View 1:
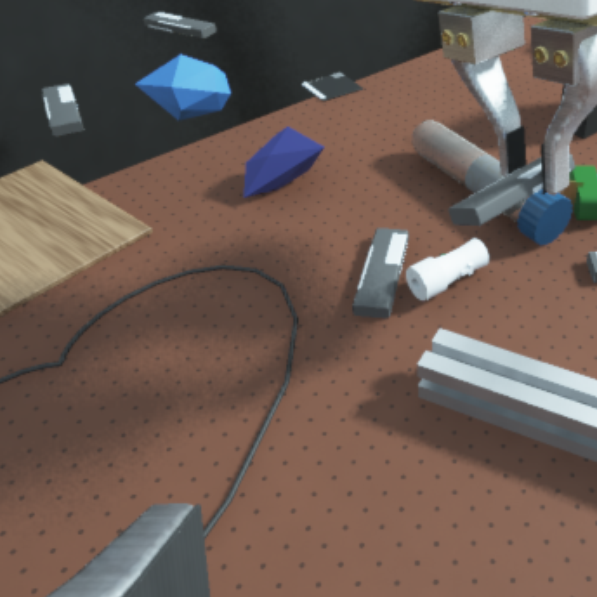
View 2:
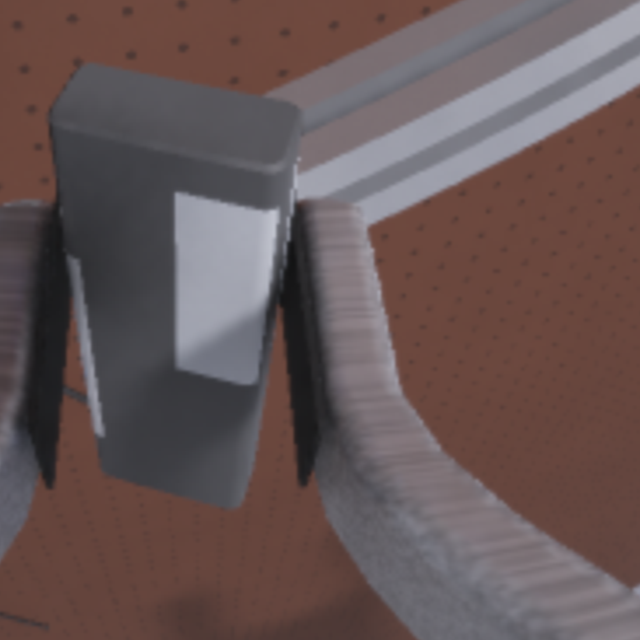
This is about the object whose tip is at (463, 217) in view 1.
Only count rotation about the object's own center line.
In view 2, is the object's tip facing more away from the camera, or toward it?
away
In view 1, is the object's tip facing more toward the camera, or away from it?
toward
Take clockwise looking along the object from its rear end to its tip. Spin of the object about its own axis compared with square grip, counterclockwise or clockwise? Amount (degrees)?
18° clockwise
